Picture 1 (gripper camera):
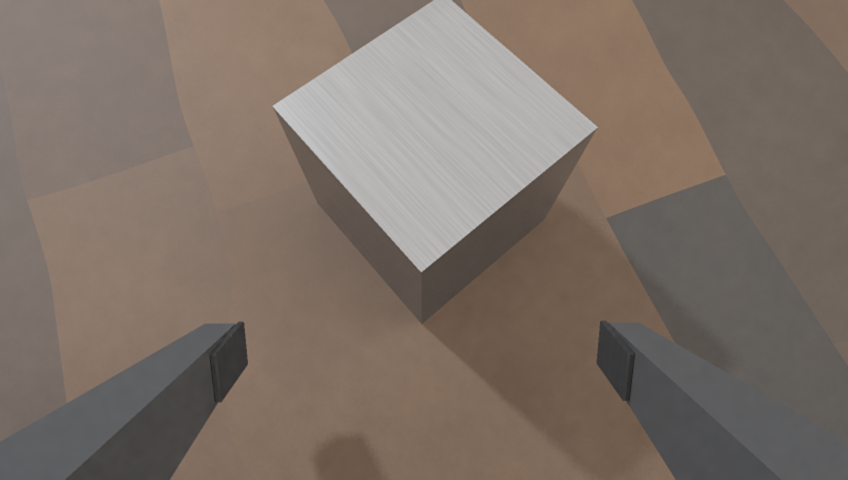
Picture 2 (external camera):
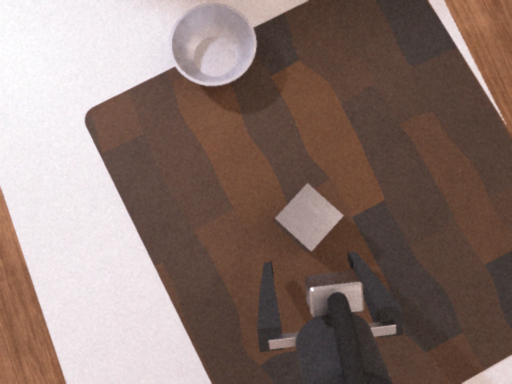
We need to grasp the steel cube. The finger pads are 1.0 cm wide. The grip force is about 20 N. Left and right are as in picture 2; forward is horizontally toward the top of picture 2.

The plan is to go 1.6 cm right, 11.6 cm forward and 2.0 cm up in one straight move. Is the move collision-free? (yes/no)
no
